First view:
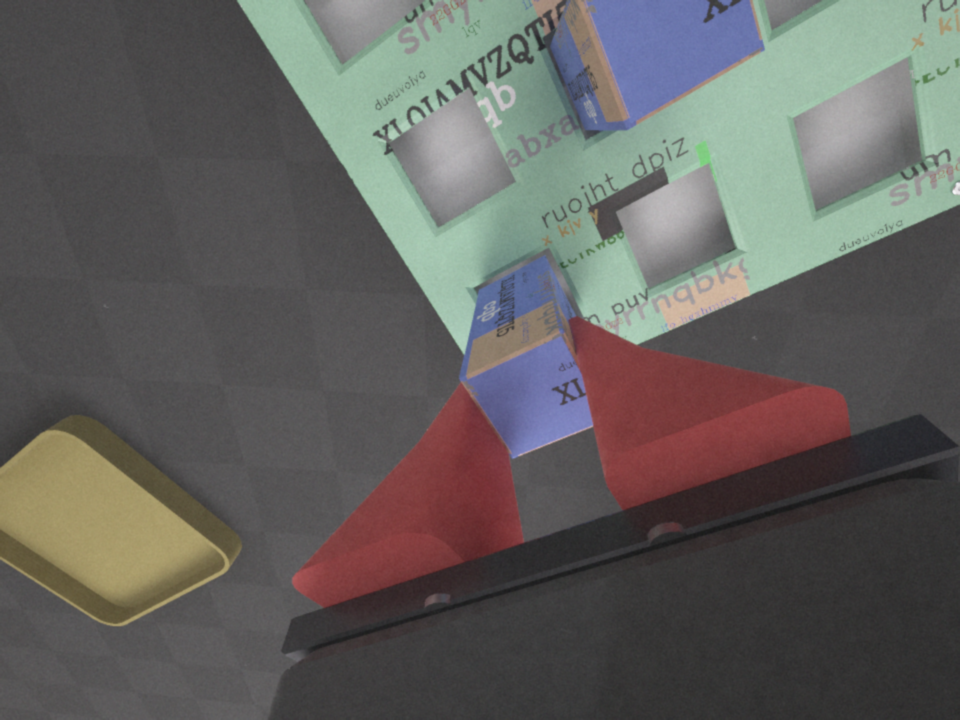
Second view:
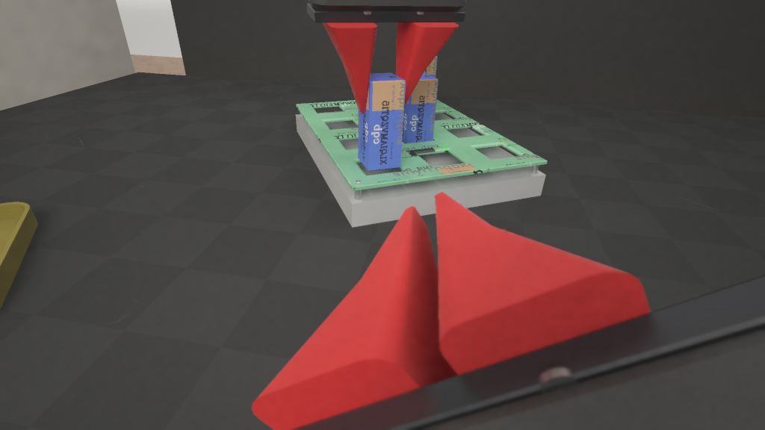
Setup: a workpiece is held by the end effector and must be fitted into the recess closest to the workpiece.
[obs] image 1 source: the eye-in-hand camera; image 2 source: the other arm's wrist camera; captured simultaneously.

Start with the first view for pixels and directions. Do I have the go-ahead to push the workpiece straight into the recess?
Yes. It's lined up and straight, so slide it straight in.
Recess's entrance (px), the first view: x=529, y=305
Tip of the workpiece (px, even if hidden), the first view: x=528, y=303
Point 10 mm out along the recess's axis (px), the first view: x=530, y=315
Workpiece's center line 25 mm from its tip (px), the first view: x=530, y=331
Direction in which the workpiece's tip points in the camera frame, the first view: [0.07, -0.46, 0.89]
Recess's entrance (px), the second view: x=379, y=164
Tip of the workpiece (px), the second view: x=378, y=163
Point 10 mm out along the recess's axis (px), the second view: x=379, y=151
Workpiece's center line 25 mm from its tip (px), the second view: x=379, y=131
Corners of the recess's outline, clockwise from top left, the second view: x=355, y=159, x=390, y=155, x=404, y=169, x=367, y=174
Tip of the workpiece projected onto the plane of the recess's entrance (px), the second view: x=378, y=163
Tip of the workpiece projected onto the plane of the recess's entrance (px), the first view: x=528, y=302
